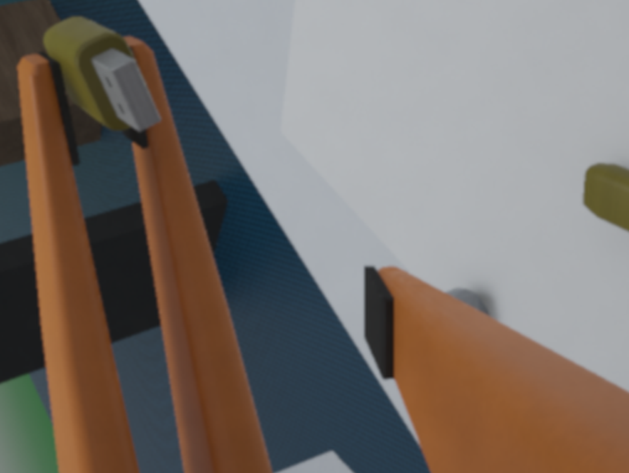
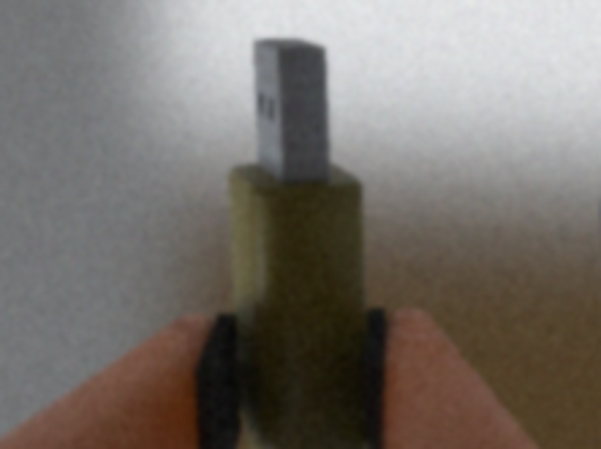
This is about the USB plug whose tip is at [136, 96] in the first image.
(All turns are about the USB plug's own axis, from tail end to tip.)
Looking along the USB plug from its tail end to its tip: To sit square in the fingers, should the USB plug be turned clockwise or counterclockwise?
Counterclockwise
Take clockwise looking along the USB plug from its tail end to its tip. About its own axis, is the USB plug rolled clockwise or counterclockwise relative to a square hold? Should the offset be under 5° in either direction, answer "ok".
Clockwise
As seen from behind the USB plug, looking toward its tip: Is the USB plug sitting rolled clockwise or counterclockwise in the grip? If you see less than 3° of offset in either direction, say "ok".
Clockwise
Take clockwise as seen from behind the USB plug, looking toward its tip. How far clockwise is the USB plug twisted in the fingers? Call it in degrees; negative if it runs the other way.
15
